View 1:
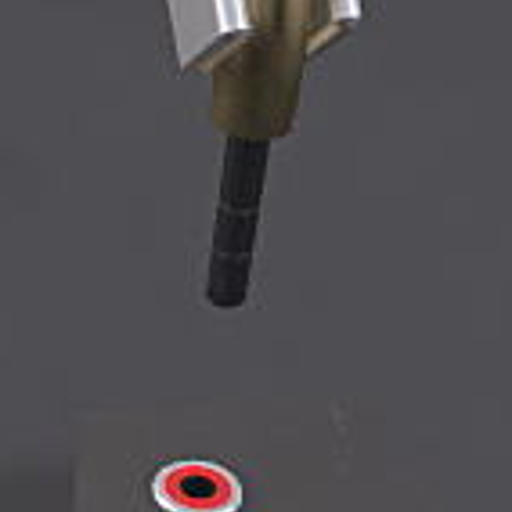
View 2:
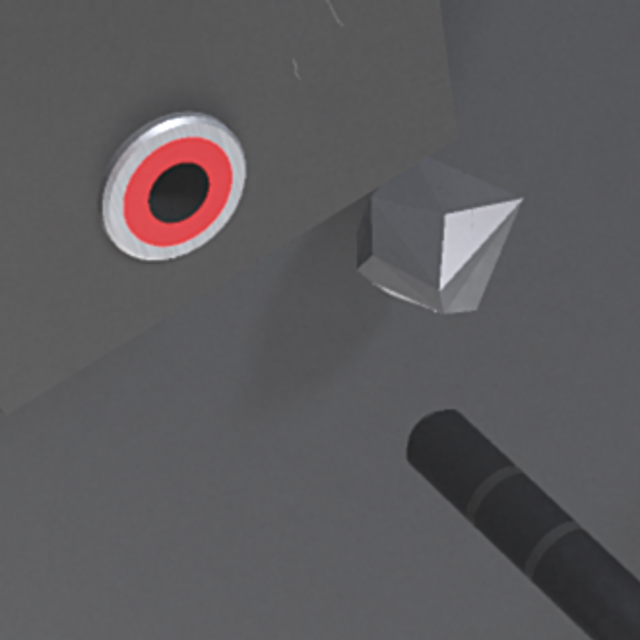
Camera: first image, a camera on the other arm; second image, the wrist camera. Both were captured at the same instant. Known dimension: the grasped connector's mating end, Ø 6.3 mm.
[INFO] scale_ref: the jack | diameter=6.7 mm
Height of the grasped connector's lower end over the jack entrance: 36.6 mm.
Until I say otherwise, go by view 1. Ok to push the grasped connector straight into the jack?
Yes. It's lined up and straight, so slide it straight in.
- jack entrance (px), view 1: (198, 487)
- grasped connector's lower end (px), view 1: (225, 300)
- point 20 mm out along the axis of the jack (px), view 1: (212, 389)
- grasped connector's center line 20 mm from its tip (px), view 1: (242, 182)
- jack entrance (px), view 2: (179, 192)
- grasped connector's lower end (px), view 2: (427, 431)
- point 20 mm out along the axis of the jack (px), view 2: (310, 318)
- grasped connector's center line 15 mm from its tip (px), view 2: (541, 539)
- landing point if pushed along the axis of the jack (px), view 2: (178, 193)
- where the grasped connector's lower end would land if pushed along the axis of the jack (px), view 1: (198, 487)

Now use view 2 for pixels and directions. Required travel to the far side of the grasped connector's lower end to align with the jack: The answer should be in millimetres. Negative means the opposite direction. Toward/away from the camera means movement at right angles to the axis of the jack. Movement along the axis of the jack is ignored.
0.0
